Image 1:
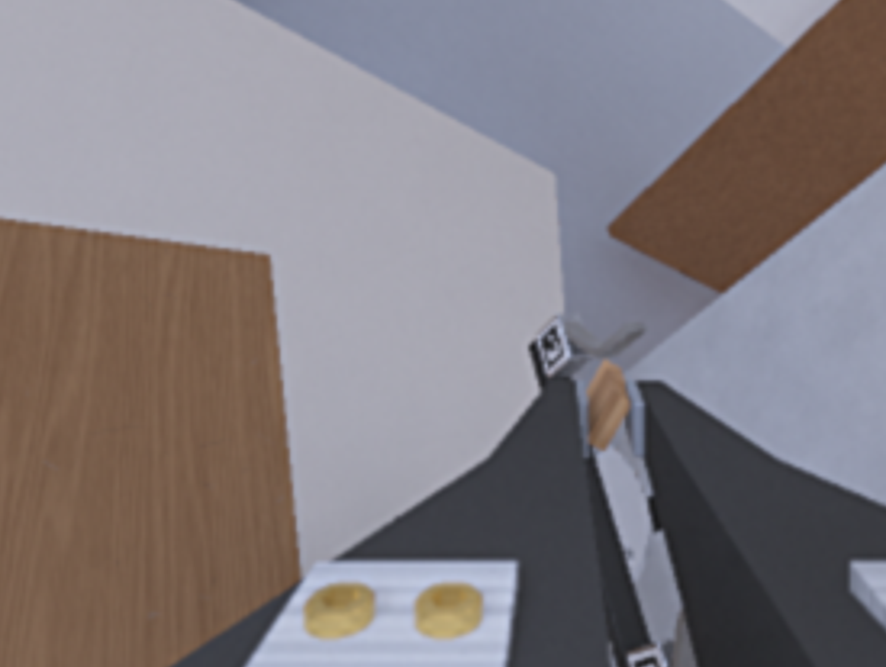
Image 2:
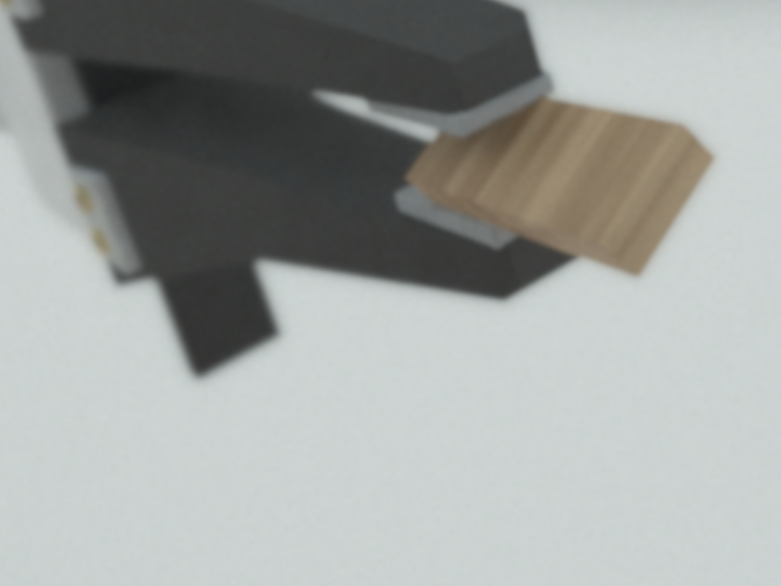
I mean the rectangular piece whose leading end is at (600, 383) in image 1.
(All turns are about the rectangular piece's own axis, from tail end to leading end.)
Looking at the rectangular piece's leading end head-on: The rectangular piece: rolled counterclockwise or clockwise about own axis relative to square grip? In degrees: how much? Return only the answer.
29.8° counterclockwise
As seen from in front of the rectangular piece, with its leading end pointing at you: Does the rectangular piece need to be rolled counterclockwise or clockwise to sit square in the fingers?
clockwise
